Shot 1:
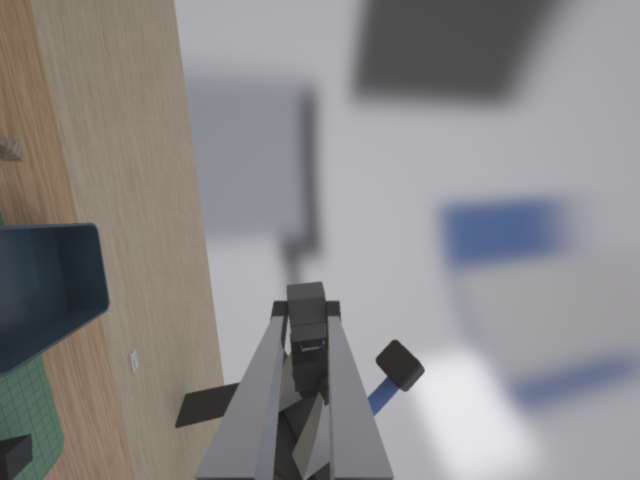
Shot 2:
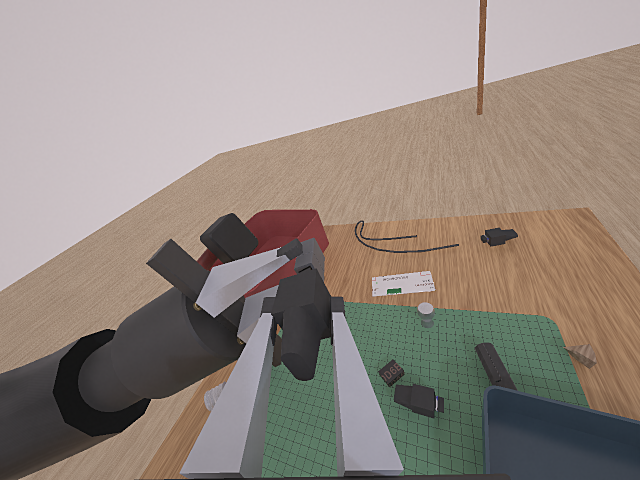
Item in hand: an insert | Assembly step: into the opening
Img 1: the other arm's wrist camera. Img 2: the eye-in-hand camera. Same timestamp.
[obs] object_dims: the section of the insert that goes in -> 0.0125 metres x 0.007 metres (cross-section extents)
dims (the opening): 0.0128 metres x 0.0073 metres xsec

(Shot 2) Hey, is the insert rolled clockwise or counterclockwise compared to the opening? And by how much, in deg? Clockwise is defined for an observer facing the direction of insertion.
2 deg clockwise
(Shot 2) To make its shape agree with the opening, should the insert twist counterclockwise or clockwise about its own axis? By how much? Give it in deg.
2 deg counterclockwise
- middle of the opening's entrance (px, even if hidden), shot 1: (308, 330)
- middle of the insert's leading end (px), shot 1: (311, 333)
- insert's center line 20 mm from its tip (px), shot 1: (312, 360)
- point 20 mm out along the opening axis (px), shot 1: (309, 358)
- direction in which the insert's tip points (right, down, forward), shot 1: [-0.02, -0.87, -0.49]
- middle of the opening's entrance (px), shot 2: (309, 276)
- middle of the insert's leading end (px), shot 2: (308, 278)
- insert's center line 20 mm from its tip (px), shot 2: (305, 308)
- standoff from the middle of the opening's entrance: 2.9 mm
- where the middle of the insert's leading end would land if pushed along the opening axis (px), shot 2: (309, 274)
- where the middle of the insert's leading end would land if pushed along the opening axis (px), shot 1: (311, 328)
